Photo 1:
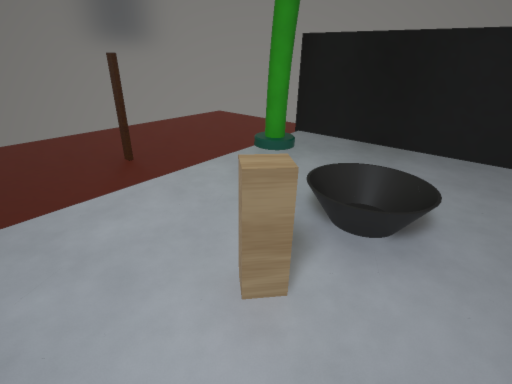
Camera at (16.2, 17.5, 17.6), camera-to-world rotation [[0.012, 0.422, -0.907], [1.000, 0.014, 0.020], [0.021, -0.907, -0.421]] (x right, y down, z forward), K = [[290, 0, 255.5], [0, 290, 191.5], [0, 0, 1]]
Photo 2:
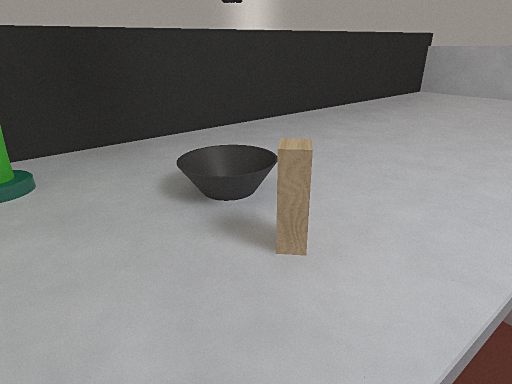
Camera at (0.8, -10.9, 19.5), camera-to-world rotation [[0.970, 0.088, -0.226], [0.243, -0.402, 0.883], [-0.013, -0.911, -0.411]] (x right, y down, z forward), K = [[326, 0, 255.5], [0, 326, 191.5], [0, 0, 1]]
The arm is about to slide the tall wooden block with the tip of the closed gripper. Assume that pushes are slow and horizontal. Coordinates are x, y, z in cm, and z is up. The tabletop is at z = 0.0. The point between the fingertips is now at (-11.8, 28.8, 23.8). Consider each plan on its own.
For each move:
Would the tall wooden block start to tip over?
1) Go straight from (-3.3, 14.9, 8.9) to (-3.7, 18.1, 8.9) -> Yes
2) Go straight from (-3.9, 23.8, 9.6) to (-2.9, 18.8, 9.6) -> Yes
